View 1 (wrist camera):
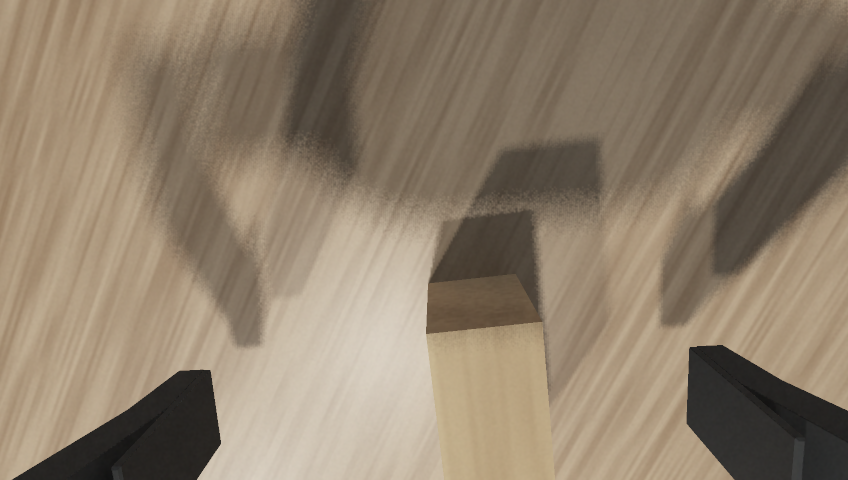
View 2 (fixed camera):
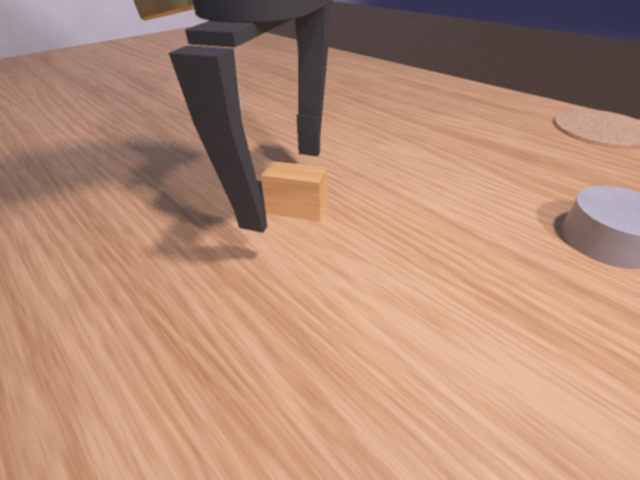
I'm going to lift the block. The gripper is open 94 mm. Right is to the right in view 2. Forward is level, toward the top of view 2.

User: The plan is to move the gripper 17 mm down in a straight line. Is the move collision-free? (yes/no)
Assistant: yes
